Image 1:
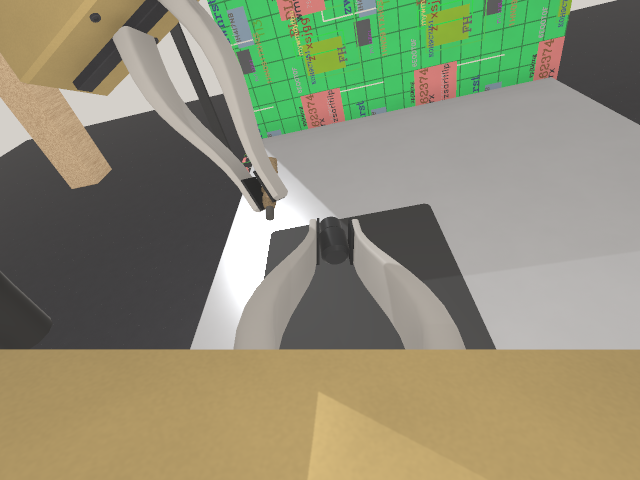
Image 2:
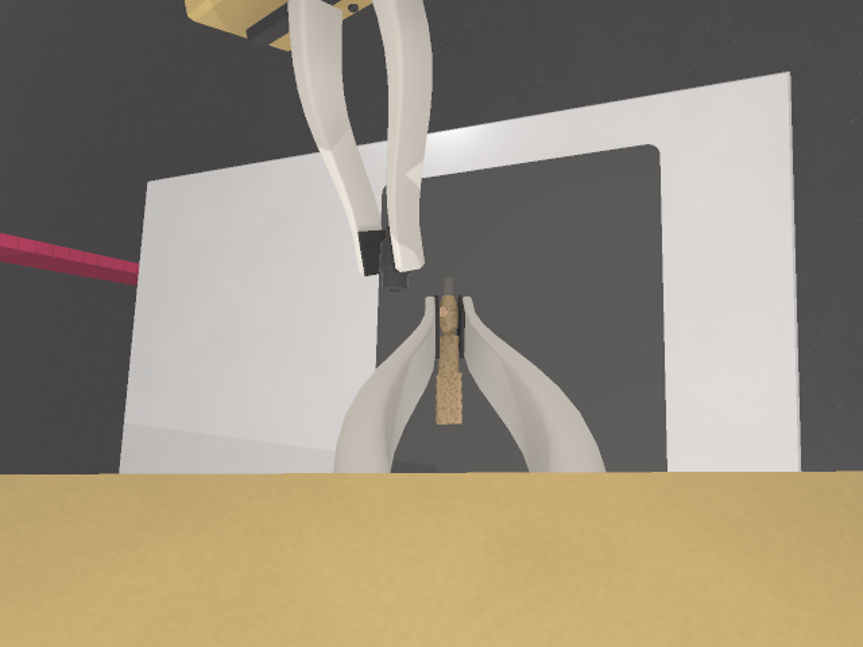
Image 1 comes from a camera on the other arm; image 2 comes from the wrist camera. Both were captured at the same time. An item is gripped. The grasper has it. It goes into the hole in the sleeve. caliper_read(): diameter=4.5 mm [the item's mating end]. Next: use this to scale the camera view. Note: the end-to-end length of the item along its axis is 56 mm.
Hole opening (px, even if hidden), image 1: (330, 224)
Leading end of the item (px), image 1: (269, 217)
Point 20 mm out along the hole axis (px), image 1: (325, 200)
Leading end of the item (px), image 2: (448, 278)
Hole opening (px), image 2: (394, 290)
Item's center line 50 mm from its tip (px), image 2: (448, 407)
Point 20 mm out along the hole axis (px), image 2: (393, 334)
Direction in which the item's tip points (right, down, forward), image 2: [0.00, -0.97, 0.26]
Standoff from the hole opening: 3 mm
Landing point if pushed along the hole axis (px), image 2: (448, 272)
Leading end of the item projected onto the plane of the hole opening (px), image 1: (270, 221)
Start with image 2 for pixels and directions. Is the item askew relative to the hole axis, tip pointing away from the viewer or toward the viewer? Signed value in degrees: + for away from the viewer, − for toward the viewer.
0.1
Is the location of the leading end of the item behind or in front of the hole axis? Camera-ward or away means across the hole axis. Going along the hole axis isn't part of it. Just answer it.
In front
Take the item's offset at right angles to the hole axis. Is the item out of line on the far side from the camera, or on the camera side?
On the camera side, 24 mm.
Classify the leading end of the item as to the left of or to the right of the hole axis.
Right
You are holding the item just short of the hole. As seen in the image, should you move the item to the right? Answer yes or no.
No
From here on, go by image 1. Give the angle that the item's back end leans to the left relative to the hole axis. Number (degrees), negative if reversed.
0.6
